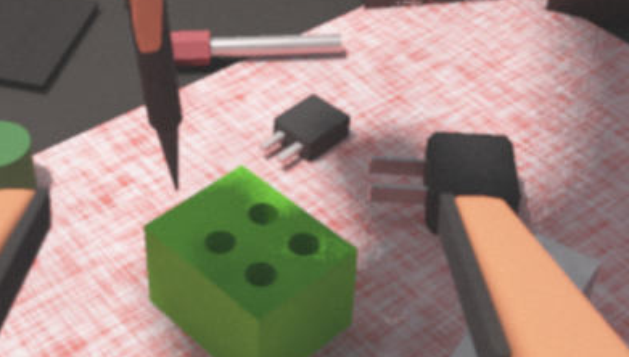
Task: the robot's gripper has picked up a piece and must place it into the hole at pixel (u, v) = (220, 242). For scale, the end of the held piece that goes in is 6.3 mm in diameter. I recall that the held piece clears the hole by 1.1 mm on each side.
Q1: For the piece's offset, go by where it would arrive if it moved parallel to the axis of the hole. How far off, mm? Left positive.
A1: 11 mm

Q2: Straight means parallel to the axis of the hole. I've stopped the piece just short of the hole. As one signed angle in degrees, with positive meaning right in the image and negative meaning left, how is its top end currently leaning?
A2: -3°

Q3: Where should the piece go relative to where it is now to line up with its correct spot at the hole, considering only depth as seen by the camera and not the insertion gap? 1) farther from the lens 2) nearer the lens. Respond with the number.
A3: 2

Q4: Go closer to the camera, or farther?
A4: Closer.

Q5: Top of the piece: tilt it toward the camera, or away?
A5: Away
